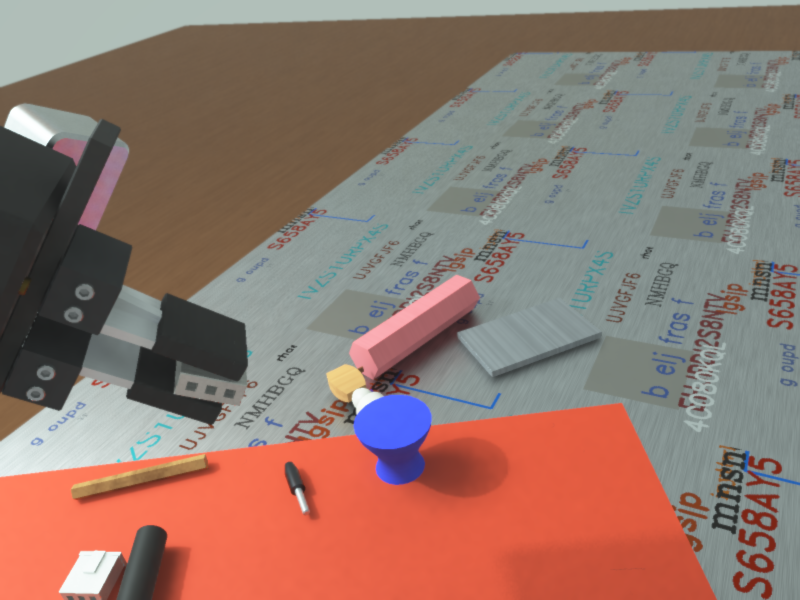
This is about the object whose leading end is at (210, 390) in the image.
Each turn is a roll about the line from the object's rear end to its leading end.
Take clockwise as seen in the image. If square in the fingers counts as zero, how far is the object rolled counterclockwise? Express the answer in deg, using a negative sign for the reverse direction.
9
